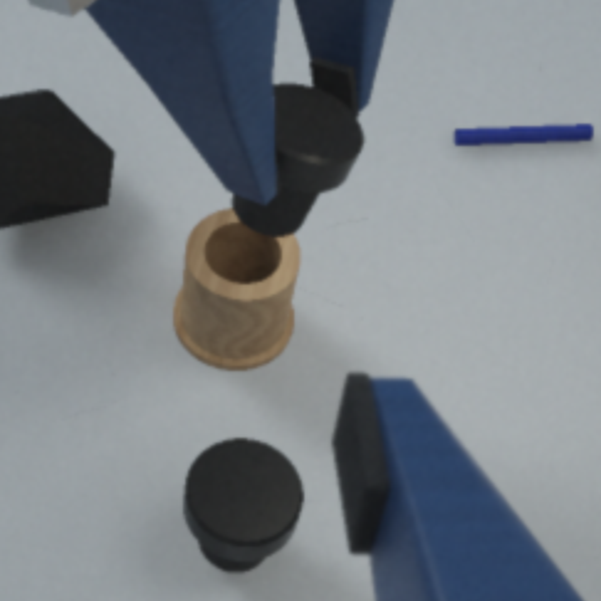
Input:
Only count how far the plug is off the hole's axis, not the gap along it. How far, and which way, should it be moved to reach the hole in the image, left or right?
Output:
4 mm left

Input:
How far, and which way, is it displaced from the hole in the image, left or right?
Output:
4 mm right

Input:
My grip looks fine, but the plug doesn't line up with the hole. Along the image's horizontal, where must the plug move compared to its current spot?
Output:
To the left of it.

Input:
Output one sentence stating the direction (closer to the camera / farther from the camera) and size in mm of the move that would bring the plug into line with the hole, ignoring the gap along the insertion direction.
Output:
Move it 2 mm farther from the camera.

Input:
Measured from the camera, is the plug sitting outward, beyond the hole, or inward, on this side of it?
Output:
Inward

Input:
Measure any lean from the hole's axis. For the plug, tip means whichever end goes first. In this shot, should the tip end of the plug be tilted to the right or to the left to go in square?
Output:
It should be tilted to the right.

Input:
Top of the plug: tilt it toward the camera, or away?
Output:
Toward
